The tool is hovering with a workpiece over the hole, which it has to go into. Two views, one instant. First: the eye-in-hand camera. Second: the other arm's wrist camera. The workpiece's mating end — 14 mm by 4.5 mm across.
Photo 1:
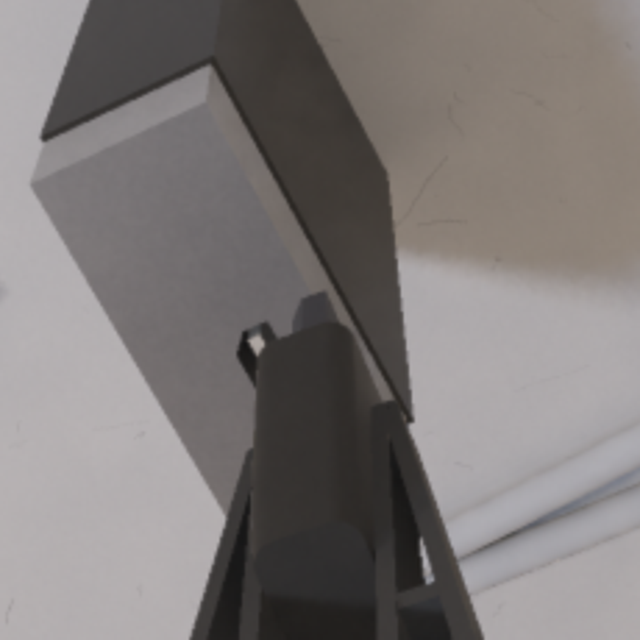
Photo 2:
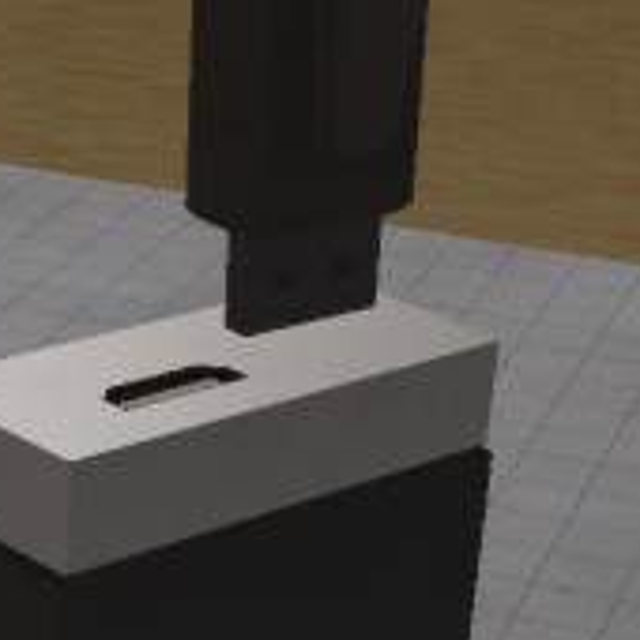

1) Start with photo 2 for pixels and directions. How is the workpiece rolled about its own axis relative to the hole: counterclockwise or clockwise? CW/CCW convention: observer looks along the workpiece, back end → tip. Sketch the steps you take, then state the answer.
Across its tip, its midline runs from [227, 331] to [358, 300]
Matched to the hole, that would run from [232, 333] to [353, 298]
So it's rolled about 5° clockwise
Answer: clockwise
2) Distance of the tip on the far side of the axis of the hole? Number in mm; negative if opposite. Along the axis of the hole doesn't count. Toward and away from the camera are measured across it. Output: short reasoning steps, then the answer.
Photo 2: tip at [294, 315], hole at [170, 385]
Photo 1: tip at [329, 351], hole at [276, 382]
Let g be the gap along the axis, d the offset away from photo 2's camera, and s the offset to the right in photo 2
s ≈ 10.0 mm
In photo 2 it looks 6.3 mm out along the axis: 0.94 g + 0.35 d - 0.01 s = 6.3
In photo 1 it looks 5.4 mm across the axis (right is positive): -0.96 d + 0.28 s = 5.4
Solving: g = 7.8 mm, d = -2.7 mm
Answer: -2.7
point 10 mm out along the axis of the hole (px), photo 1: [275, 438]
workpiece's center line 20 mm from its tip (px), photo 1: [332, 478]
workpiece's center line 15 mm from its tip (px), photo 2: [304, 136]
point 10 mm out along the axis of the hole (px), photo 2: [176, 271]
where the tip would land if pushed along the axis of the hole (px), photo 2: [286, 404]
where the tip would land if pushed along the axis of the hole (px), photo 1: [328, 310]
